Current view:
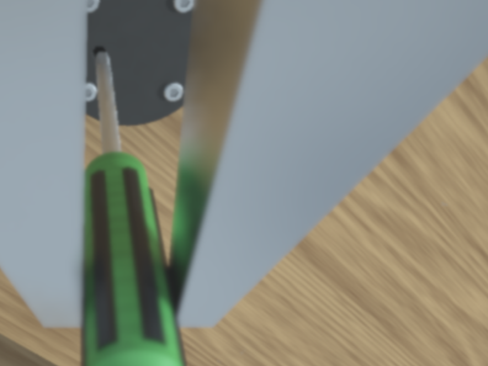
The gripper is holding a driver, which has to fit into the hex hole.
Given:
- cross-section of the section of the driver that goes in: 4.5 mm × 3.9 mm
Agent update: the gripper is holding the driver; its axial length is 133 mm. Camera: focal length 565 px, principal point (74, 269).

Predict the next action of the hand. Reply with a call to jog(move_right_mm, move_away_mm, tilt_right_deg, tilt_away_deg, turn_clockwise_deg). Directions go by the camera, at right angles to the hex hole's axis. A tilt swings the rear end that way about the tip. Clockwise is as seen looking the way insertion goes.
jog(-0.9, 4.0, 0, 0, 0)
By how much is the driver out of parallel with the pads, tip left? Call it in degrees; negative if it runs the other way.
0
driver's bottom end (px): (102, 58)
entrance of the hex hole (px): (99, 53)
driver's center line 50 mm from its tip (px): (109, 130)
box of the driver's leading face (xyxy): [95, 51, 108, 64]
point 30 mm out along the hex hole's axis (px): (102, 88)
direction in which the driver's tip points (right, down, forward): [0.00, -0.65, 0.76]
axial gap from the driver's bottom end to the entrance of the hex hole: 15.7 mm
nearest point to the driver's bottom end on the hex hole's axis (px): (100, 70)
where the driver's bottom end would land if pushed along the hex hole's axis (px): (100, 41)
